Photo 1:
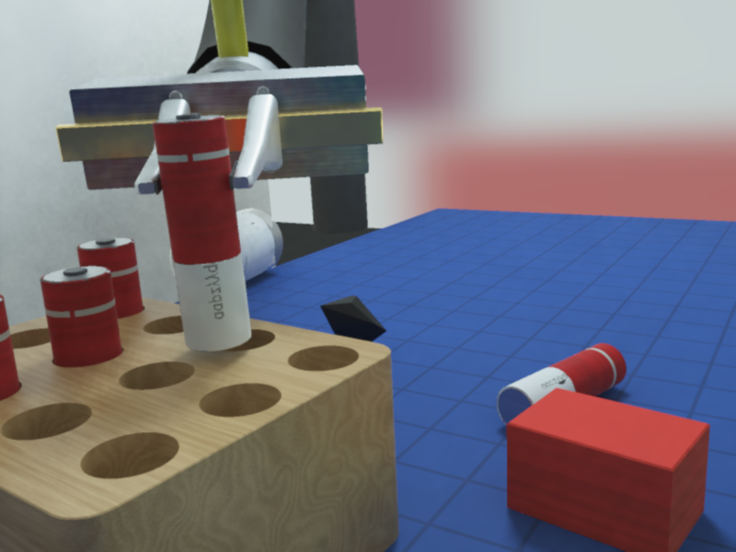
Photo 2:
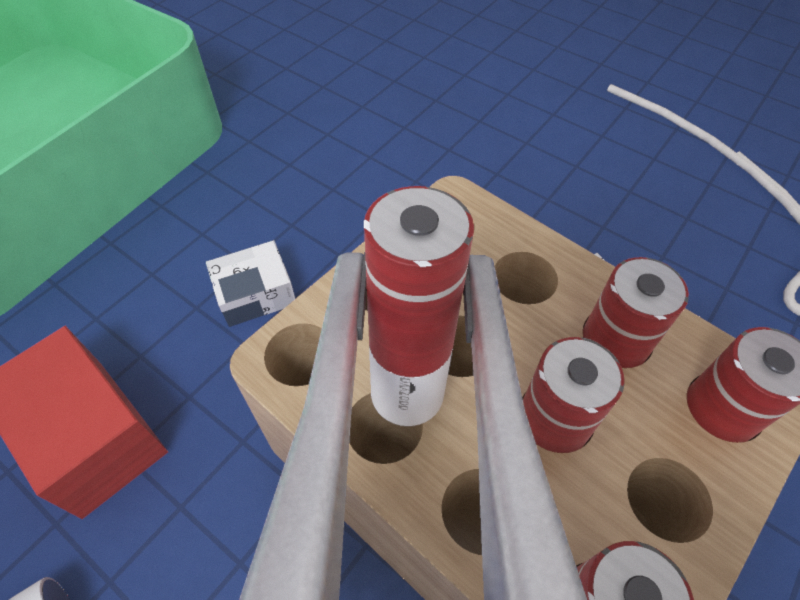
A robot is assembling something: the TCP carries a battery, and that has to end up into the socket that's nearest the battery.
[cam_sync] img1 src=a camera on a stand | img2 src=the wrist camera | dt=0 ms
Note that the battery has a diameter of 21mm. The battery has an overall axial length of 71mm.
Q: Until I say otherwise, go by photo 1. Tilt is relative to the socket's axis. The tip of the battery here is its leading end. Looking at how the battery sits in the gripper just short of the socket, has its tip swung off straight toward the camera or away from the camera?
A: Its tip has swung 2° away from the camera.
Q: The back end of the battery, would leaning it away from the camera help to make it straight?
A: Yes
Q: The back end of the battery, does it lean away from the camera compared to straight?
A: No
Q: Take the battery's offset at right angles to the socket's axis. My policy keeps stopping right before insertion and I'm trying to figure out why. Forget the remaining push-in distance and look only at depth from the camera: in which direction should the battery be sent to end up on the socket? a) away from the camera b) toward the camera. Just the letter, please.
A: a
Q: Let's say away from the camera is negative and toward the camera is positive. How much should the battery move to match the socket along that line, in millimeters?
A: -8 mm
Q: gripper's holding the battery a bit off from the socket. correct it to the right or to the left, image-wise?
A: to the right
